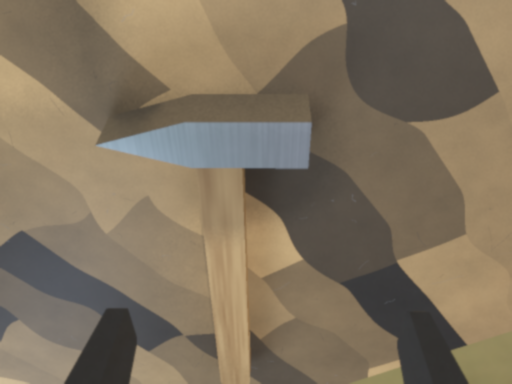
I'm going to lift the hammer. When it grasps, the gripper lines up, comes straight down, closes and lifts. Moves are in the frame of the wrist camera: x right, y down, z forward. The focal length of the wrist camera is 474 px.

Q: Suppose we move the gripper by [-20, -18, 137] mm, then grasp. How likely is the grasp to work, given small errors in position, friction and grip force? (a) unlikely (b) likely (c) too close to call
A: b

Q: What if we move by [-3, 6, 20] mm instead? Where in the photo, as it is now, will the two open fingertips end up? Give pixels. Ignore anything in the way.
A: [140, 323] and [369, 326]

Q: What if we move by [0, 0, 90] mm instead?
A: [187, 264] and [336, 266]

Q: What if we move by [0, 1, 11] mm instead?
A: [143, 316] and [388, 319]

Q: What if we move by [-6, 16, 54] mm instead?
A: [156, 326] and [338, 328]

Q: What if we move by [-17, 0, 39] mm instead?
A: [109, 289] and [309, 291]

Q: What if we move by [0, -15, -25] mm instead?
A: [97, 279] and [444, 282]

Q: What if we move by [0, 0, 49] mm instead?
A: [169, 283] and [357, 285]

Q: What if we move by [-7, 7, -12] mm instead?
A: [88, 371] and [388, 375]
